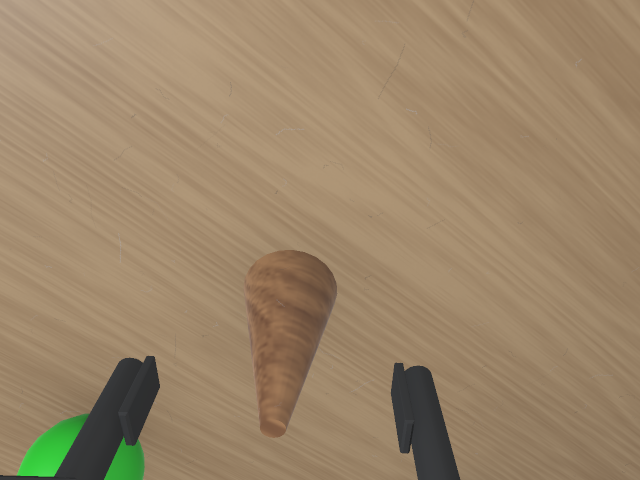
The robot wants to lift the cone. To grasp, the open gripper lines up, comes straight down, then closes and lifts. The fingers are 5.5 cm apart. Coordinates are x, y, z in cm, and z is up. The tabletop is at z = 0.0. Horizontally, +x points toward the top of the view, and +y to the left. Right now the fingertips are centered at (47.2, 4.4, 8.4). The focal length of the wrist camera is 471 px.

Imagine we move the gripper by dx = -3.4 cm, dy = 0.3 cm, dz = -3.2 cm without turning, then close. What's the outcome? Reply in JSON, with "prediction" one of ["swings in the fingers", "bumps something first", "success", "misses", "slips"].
{"prediction": "success"}
